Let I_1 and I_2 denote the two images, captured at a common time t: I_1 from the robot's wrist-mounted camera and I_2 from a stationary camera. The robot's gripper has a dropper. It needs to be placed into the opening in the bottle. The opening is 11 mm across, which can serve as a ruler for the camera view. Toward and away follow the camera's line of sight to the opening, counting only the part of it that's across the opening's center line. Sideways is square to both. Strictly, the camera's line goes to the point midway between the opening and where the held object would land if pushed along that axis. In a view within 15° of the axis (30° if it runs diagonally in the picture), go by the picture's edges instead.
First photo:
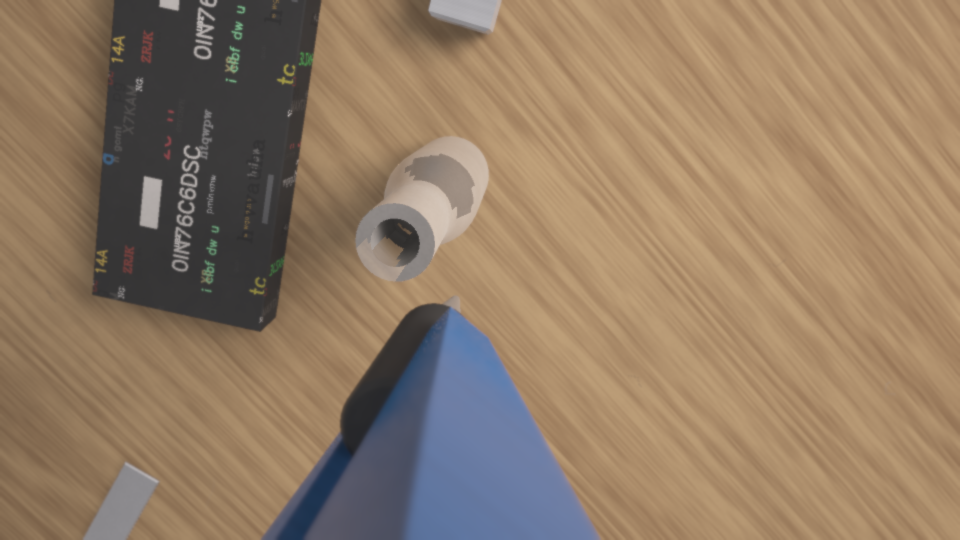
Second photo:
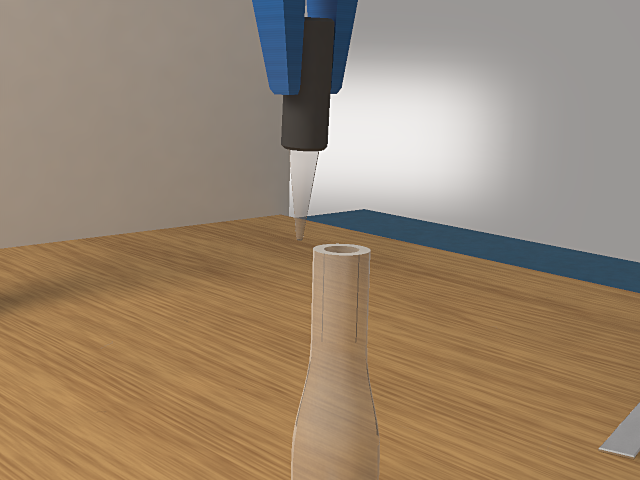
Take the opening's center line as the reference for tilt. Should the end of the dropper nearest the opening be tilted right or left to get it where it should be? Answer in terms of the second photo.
right
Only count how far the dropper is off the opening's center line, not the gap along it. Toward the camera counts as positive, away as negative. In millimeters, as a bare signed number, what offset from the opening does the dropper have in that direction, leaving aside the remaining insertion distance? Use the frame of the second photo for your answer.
-12.7
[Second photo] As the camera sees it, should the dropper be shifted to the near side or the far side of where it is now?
the near side
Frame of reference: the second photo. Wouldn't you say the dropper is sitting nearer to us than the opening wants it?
No
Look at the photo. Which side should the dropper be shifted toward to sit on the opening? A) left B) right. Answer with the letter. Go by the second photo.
B
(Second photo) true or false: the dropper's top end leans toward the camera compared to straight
true
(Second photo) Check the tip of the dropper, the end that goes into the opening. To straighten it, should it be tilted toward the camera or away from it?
Toward the camera
